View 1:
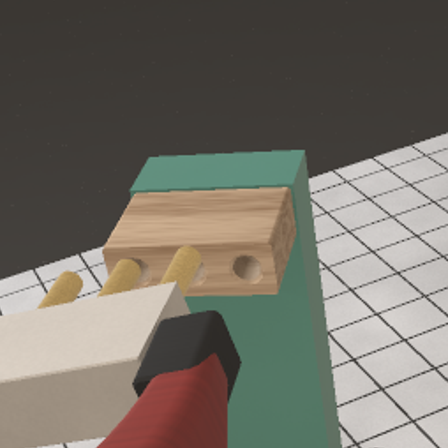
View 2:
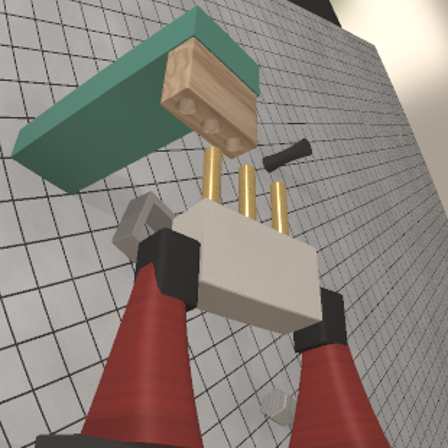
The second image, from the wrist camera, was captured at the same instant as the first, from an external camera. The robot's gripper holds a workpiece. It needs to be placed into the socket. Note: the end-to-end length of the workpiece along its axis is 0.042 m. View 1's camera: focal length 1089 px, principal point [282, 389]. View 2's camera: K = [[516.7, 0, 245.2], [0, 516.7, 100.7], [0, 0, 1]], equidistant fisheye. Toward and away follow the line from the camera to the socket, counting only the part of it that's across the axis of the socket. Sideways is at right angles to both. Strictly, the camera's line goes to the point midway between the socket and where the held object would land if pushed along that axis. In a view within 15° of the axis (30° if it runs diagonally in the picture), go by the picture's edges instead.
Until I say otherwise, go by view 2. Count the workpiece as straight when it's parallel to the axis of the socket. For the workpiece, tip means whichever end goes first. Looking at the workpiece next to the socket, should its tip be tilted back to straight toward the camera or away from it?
Its tip should be tilted back toward the camera.
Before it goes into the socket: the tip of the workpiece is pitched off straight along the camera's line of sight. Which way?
Away from the lens
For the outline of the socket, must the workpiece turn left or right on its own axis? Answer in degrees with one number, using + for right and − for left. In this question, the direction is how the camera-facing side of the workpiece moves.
+11
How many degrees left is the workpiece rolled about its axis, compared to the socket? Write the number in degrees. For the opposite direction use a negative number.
+11
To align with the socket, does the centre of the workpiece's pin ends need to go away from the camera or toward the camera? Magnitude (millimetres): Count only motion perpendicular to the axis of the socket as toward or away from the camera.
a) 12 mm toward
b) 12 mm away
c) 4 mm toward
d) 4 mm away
b
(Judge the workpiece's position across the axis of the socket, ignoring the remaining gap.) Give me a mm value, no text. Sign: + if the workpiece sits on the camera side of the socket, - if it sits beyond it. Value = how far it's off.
12
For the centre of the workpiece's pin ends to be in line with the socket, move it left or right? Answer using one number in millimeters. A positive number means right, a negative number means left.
-11
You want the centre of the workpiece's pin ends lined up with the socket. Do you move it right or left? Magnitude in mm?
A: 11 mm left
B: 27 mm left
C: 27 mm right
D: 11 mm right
A
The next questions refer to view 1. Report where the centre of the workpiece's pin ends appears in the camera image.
[128, 270]
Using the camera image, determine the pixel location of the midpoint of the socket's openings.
[189, 271]
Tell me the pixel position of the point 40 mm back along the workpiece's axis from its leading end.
[49, 403]
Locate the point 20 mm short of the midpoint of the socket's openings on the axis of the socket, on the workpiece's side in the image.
[165, 325]
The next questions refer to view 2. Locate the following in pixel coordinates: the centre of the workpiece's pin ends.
[246, 170]
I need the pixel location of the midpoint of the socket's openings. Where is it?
[210, 126]
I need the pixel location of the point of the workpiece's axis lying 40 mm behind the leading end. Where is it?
[248, 304]
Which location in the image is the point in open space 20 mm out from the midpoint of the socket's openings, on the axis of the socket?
[208, 176]
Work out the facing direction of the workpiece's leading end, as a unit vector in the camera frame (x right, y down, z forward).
[-0.01, -0.70, 0.71]
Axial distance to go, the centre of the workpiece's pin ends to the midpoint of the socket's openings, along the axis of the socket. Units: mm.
26 mm
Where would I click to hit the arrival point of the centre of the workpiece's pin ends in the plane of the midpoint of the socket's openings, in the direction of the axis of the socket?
[246, 101]
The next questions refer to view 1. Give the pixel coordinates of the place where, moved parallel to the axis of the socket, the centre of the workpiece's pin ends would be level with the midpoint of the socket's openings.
[164, 201]
